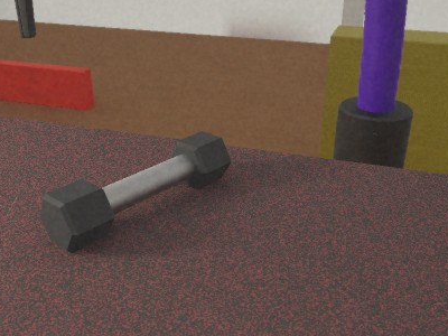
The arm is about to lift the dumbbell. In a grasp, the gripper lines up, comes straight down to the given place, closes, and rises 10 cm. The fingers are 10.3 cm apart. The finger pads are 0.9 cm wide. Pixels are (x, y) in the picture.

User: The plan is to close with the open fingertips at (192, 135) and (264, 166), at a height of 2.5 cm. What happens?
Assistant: The fingers miss it, and close on air.
